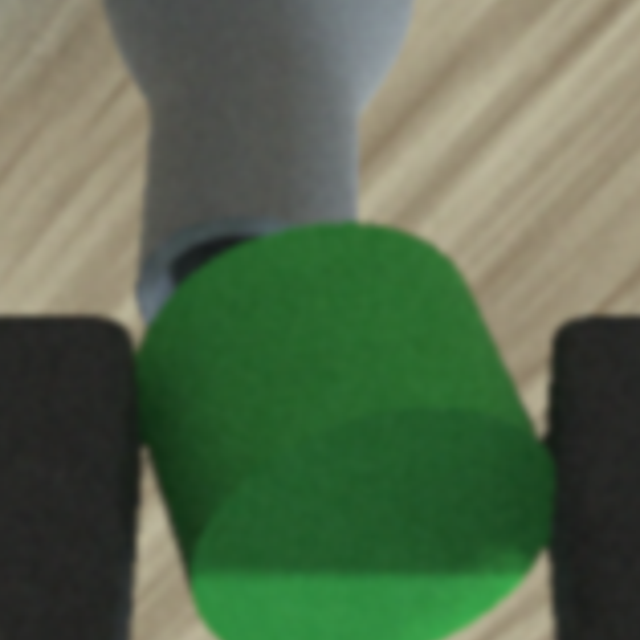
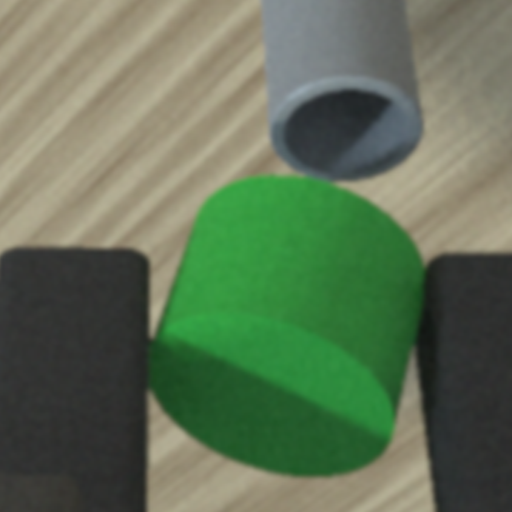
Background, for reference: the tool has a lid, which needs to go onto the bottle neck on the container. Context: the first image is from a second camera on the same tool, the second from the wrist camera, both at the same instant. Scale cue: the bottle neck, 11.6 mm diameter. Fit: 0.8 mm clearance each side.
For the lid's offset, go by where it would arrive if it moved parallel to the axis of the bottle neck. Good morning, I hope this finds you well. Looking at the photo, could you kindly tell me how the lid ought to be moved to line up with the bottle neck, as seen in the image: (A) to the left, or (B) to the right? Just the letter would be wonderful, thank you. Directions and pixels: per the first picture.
A

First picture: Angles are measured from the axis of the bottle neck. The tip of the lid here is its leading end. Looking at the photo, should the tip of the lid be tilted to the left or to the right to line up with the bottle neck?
To the right.

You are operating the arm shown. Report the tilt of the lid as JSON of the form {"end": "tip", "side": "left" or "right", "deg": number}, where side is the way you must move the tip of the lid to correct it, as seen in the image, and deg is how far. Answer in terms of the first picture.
{"end": "tip", "side": "right", "deg": 16}

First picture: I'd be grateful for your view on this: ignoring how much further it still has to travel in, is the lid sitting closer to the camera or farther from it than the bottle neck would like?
closer

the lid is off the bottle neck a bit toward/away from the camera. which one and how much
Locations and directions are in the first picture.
toward, 4.3 mm

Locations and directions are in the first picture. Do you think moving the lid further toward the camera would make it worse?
Yes
